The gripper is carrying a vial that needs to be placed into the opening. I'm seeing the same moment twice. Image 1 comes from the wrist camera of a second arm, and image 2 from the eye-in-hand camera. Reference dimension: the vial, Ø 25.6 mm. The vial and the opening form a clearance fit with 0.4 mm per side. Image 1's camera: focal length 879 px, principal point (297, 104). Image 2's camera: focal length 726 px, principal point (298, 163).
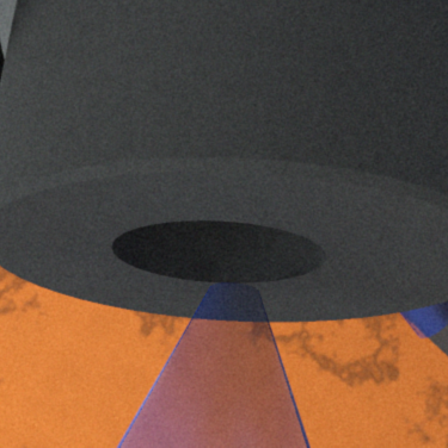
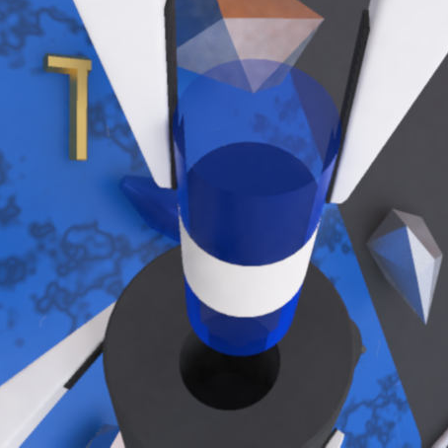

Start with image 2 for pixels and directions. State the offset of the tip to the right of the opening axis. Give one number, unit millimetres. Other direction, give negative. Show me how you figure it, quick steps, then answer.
Tip at (238, 335), opening at (230, 360)
Gap along the axis ≈ 2.9 mm
Pushed straight in, it lands at (237, 339)
Its miss has a component of 6.0 px right
Scale that way ≈ 3.81 px/mm
Offset = 6.0 / 3.81 = 1.6 mm
Final answer: 1.6
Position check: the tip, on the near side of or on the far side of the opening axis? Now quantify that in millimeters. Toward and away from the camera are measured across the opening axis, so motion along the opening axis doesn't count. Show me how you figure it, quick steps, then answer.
Image 2: tip at (238, 335), opening at (230, 360)
Image 1: tip at (234, 290), opening at (219, 255)
Let g be the gap along the axis, d the offset away from image 2's camera, and s the offset to the right in image 2
s ≈ 1.6 mm
In image 2 it looks 6.4 mm out along the axis: 0.37 g + 0.93 d - 0.01 s = 6.4
In image 1 it looks 4.4 mm out along the axis: 0.96 g + 0.23 d + 0.17 s = 4.4
Solving: g = 2.9 mm, d = 5.7 mm
Final answer: 5.7 mm to the far side
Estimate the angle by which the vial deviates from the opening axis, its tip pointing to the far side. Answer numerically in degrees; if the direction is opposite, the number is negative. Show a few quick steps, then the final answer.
If it were straight, the vial would be seen about 24° from end-on
It's seen about 19° from end-on
Its rear end leans 24 - 19 = 5° to the near side, so its tip points to the far side
Final answer: 5
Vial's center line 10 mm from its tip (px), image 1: (226, 369)
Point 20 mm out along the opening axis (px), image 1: (208, 425)
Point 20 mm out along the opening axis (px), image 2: (232, 327)
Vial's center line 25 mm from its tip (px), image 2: (241, 299)
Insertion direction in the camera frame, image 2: [-0.11, 0.60, 0.79]
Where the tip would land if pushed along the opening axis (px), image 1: (235, 268)
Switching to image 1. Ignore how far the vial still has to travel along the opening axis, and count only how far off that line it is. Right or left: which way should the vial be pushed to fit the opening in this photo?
It should be pushed to the left.
